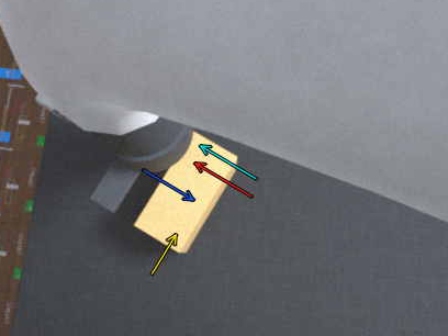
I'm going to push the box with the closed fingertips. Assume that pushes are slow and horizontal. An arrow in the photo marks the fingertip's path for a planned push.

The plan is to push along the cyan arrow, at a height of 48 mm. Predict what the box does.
It slides, and turns counterclockwise by about 35° (seen from above).

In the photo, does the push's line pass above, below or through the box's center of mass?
Above it
